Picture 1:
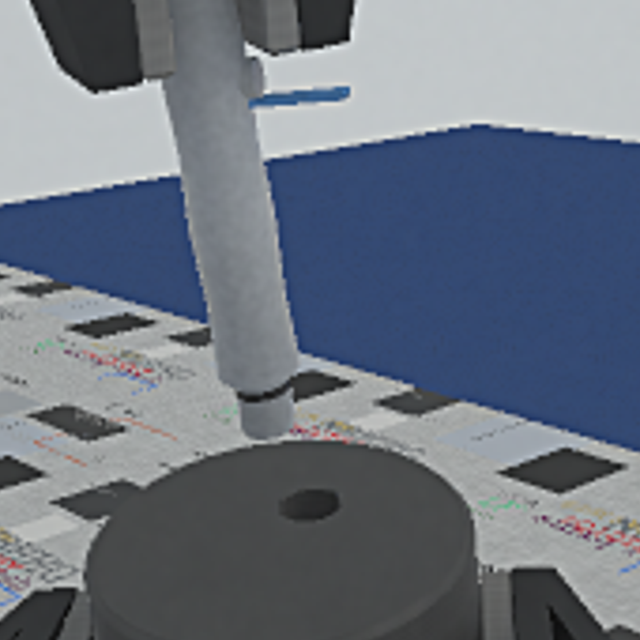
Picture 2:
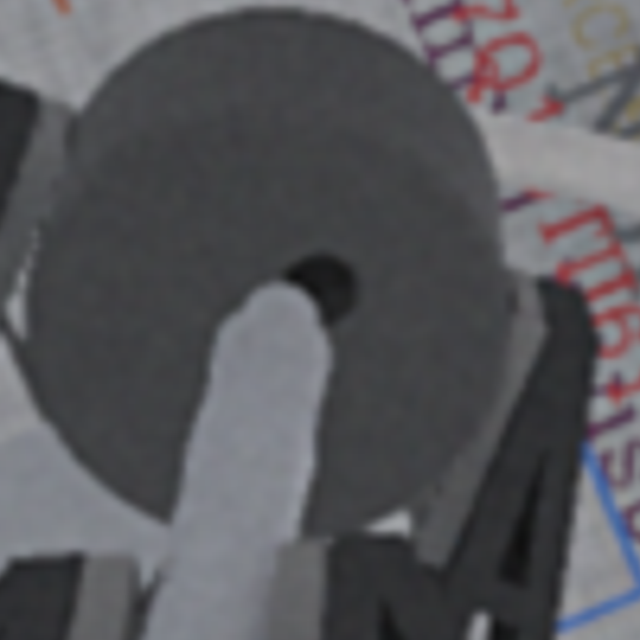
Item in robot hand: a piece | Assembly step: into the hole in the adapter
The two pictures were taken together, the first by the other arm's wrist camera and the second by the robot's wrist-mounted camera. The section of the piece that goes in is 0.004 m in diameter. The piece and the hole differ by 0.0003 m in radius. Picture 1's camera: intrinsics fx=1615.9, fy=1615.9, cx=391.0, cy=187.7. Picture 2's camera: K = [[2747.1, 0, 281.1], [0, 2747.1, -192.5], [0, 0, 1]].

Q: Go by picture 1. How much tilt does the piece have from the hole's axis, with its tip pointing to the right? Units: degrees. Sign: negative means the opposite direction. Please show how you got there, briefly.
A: Tip at (269, 427)
30 mm back along its center line: (197, 30)
If it were straight, that would be at (222, 29)
The difference has a component of 25.6 px to the left
At about 15.09 px/mm, that's 25.6 / 15.09 = 1.7 mm
Its rear end leans asin(1.7 / 30) = 3° that way, so its tip points to the right
Final answer: 3

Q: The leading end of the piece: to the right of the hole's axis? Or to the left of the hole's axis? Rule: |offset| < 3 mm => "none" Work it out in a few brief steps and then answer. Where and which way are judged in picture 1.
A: Tip at (269, 427), hole at (310, 503)
Gap along the axis ≈ 6.3 mm
Pushed straight in, it lands at (278, 501)
Its miss has a component of 31.2 px to the left
Scale that way ≈ 13.54 px/mm
Offset = 31.2 / 13.54 = 2.3 mm
Final answer: none

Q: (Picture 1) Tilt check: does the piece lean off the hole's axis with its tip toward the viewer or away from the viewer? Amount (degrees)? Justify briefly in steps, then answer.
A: Tip at (269, 427)
30 mm back along its center line: (197, 30)
If it were straight, that would be at (222, 29)
The difference has a component of 2.5 px away from the viewer
At about 3.75 px/mm, that's 2.5 / 3.75 = 0.7 mm
Its rear end leans asin(0.7 / 30) = 1° that way, so its tip points toward the viewer
Final answer: toward, 1 deg
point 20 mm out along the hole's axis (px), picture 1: (282, 255)
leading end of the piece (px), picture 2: (280, 317)
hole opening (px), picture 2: (320, 290)
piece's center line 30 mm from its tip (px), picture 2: (218, 608)
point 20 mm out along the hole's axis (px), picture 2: (309, 471)
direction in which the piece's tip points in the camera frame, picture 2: [0.09, -0.25, 0.97]
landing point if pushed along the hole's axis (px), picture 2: (284, 267)
